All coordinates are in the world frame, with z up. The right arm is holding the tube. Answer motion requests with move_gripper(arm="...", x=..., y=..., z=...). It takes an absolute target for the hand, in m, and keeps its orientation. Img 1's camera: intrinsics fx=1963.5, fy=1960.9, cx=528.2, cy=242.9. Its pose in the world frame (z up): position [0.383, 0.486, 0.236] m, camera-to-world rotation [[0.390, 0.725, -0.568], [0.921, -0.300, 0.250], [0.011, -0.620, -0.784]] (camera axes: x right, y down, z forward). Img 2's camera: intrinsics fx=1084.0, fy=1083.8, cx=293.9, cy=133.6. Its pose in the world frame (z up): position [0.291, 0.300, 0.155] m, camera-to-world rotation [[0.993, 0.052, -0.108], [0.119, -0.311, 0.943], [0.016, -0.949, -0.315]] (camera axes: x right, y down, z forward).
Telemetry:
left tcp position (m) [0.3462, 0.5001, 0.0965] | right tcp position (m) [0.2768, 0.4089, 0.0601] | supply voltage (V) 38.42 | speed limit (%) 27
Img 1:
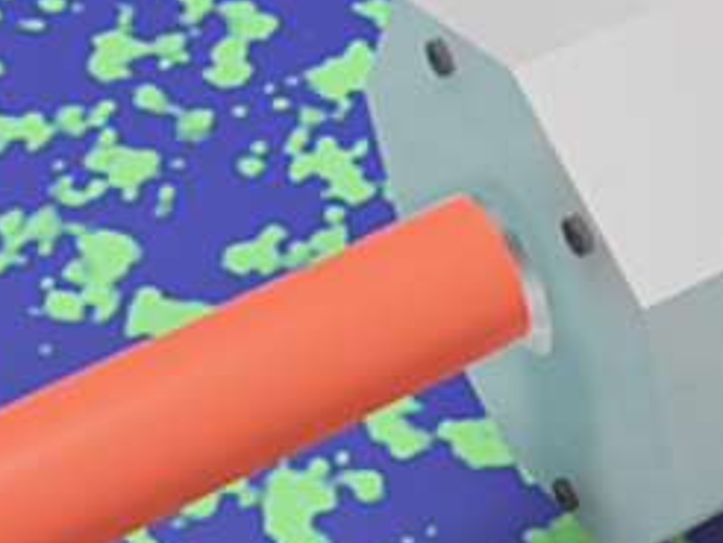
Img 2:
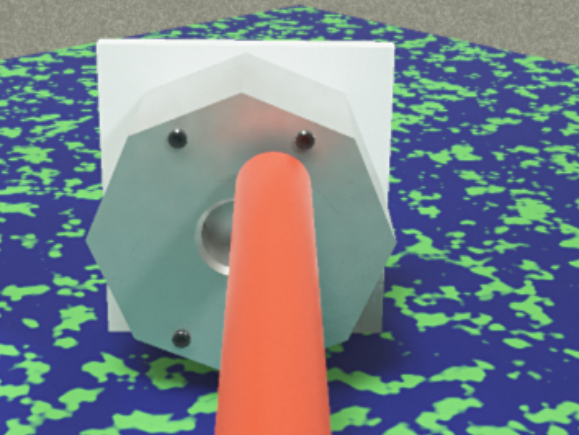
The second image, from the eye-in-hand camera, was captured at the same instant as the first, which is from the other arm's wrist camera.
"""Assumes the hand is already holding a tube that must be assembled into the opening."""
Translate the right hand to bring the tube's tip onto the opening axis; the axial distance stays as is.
move_gripper(arm="right", x=0.2683, y=0.4077, z=0.0441)
